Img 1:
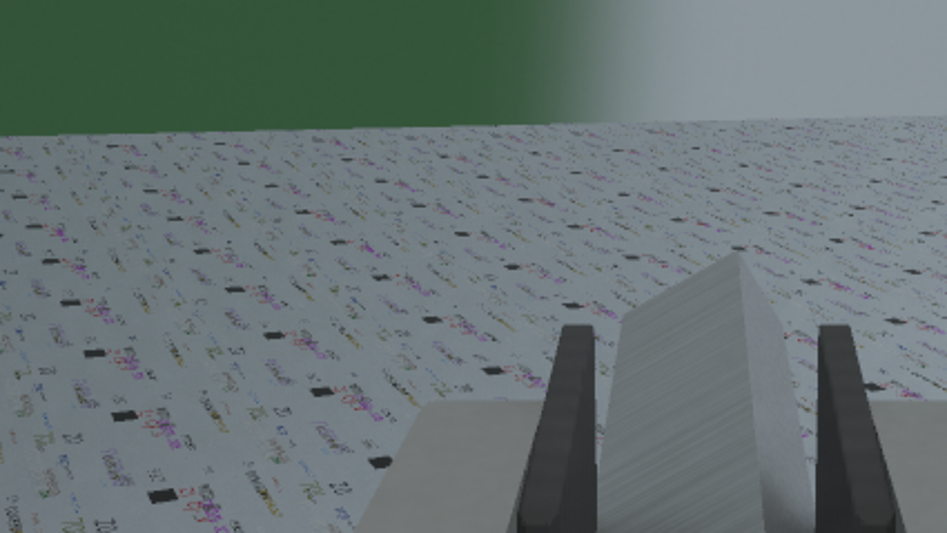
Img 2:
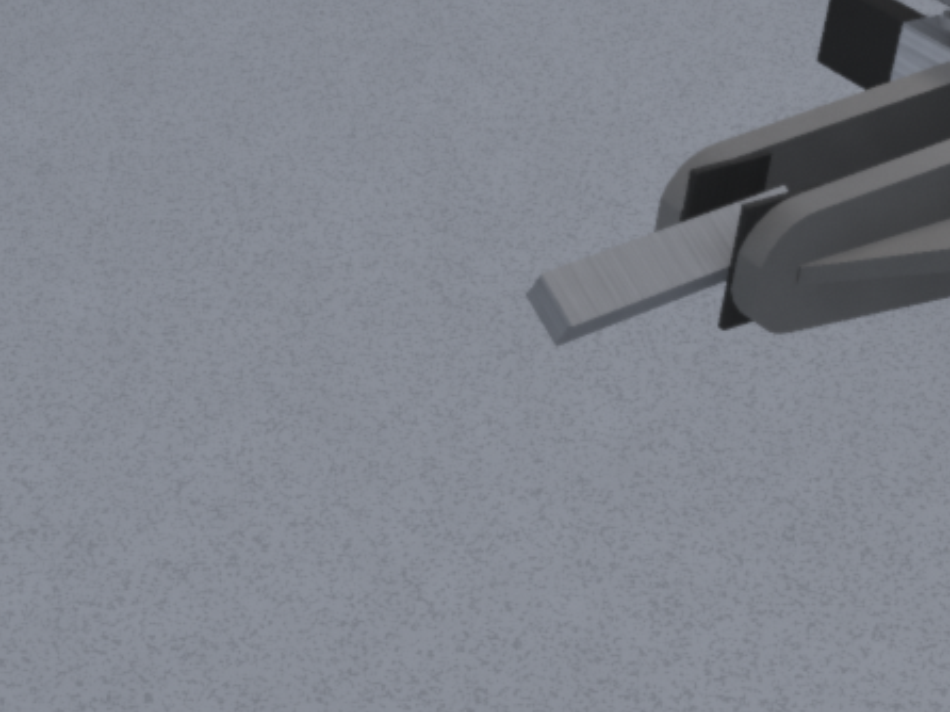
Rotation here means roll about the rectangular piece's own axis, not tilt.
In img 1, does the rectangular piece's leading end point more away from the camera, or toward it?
Away
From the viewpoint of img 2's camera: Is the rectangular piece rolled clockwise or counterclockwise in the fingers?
Clockwise
